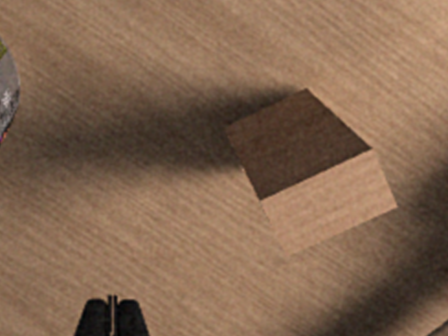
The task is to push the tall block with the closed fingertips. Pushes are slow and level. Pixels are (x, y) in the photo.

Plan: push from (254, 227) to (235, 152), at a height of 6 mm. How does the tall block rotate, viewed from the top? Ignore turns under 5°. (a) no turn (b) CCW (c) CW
c
